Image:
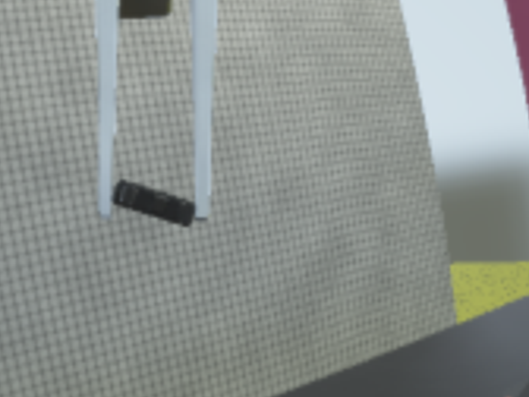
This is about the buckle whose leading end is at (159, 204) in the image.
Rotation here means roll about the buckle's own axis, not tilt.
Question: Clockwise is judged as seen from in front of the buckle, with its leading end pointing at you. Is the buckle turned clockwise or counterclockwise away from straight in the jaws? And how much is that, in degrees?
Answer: 16° clockwise
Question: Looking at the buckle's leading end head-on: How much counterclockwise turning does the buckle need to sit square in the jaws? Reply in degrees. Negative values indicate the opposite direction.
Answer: 16
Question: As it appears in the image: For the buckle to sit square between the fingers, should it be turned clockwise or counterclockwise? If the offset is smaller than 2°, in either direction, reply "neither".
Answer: counterclockwise
